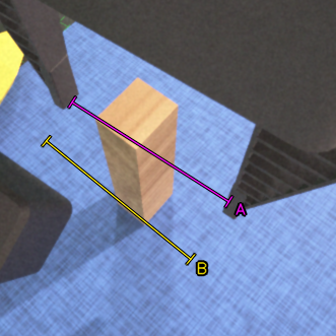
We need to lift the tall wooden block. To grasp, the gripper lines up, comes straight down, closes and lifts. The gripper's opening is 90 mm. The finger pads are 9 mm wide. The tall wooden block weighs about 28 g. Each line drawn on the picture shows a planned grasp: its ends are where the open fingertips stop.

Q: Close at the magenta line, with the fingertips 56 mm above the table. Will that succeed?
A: Yes
